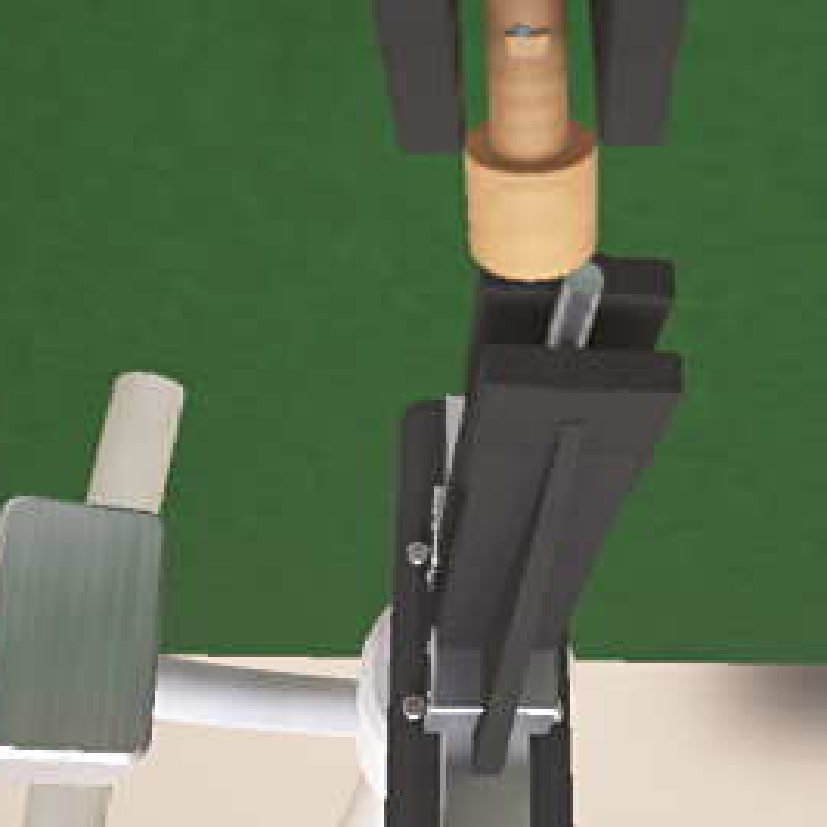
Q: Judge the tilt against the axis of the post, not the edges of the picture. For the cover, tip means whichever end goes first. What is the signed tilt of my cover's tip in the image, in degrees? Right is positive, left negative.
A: 13°

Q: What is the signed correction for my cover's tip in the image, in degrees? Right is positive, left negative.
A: -13°

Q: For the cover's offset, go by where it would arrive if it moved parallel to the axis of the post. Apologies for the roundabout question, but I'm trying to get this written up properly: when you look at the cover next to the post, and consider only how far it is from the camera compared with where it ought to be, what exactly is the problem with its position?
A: It's too close to the camera

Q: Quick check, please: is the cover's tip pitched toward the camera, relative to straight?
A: Yes

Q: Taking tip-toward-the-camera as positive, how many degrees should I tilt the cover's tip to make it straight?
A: -21 degrees

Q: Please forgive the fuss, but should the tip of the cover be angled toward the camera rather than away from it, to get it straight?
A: No

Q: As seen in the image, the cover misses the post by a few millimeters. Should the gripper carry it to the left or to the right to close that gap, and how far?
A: To the right, 7 mm

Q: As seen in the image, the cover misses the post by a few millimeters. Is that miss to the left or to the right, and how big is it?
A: To the left, 7 mm

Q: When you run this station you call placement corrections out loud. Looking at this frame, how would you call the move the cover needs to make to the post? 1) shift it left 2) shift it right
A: 2
